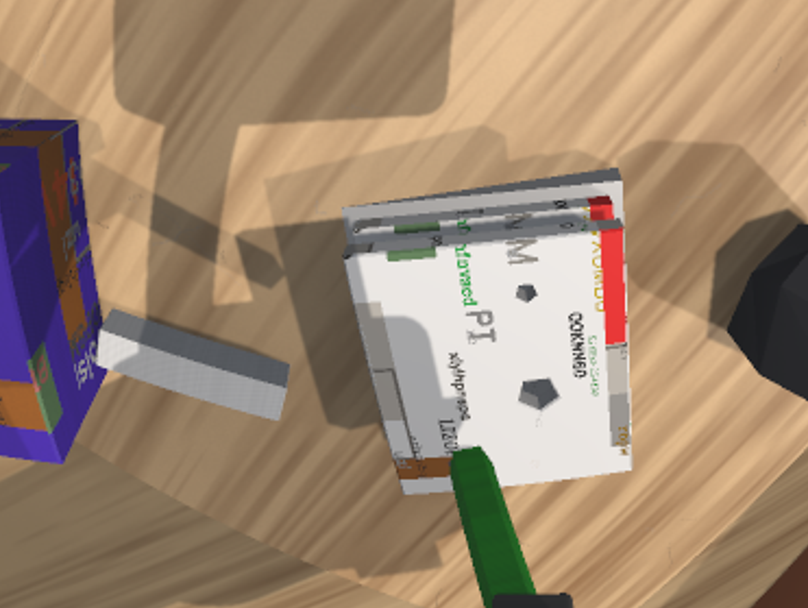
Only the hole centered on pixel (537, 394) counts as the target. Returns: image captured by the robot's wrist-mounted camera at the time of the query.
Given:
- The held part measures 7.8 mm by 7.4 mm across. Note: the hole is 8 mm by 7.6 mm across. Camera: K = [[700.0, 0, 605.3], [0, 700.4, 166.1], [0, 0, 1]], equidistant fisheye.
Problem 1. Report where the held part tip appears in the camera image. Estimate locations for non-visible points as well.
(469, 462)
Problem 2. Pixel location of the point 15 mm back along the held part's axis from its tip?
(486, 522)
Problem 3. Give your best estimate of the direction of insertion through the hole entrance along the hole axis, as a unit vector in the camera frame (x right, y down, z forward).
[-0.16, -0.32, 0.93]
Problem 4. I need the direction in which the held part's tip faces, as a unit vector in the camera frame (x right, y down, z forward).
[-0.33, -0.29, 0.90]
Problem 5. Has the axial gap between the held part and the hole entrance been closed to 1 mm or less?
No
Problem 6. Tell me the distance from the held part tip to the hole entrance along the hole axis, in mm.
18.7
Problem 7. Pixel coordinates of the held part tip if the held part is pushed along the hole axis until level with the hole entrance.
(469, 397)
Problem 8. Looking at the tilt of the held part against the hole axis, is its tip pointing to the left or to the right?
Left
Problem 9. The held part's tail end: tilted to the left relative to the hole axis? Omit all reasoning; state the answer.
No
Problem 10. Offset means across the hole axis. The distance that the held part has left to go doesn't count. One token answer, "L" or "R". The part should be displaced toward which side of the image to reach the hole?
R
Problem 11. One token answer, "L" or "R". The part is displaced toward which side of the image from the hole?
L
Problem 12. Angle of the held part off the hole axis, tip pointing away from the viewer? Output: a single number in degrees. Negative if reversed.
1
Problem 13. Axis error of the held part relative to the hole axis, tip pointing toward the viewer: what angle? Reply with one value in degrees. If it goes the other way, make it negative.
-1
